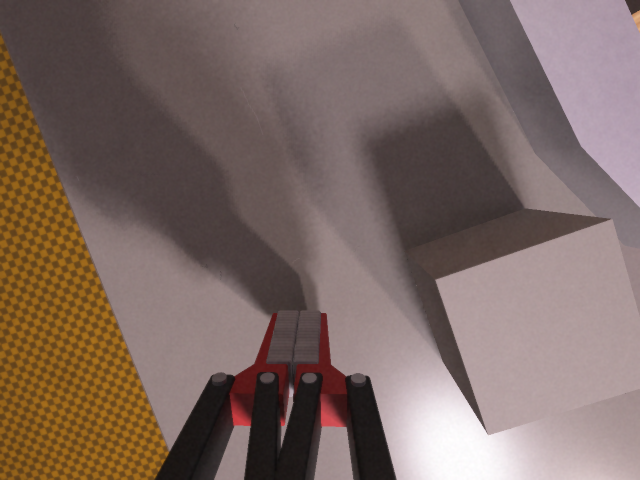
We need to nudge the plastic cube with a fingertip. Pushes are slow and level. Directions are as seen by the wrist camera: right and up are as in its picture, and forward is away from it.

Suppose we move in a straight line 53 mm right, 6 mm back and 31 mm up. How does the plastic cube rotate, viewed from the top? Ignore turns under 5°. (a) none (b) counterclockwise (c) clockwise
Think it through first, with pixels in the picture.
The push goes from (300, 326) to (432, 251).
In the picture, it goes mostly right.
The center of mass is at (509, 305). Projected to the push's height, it's at (491, 293).
The push's line passes above the center of mass.
Pushing right, above the center of mass, turns it clockwise.
Answer: c

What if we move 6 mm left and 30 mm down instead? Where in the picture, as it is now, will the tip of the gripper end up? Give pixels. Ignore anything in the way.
(284, 397)

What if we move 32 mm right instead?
(377, 326)

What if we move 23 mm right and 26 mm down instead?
(355, 389)

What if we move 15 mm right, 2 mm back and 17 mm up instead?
(336, 286)
